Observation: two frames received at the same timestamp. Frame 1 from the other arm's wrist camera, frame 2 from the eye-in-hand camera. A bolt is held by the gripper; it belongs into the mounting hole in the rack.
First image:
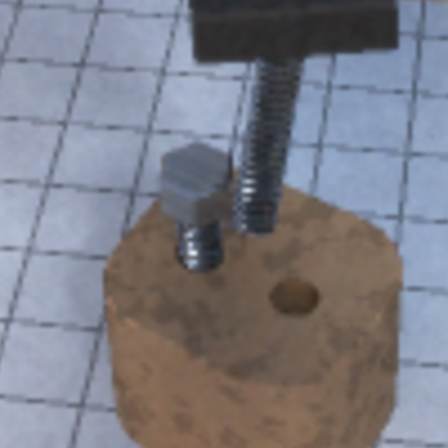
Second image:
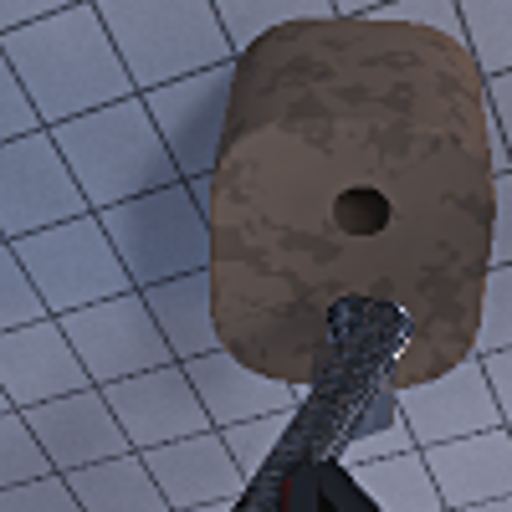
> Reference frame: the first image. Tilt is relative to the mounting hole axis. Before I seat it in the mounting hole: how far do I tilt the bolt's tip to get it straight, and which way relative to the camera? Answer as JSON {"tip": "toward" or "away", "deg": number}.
{"tip": "away", "deg": 18}
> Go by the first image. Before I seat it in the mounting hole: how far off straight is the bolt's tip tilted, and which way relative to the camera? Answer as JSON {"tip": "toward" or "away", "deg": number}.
{"tip": "toward", "deg": 18}
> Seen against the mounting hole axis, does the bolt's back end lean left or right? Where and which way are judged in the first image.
Right
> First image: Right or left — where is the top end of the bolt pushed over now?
It is pushed over to the right.
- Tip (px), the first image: (252, 225)
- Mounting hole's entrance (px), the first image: (294, 297)
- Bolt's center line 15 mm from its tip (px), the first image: (270, 121)
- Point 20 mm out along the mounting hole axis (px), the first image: (294, 193)
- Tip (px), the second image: (388, 321)
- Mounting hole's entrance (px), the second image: (361, 211)
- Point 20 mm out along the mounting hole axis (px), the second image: (359, 315)
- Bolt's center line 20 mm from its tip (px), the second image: (316, 438)
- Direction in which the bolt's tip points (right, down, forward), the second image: [0.42, -0.54, 0.73]
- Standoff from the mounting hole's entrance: 15 mm
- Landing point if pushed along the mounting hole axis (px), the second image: (388, 244)
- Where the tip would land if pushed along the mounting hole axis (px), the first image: (254, 301)
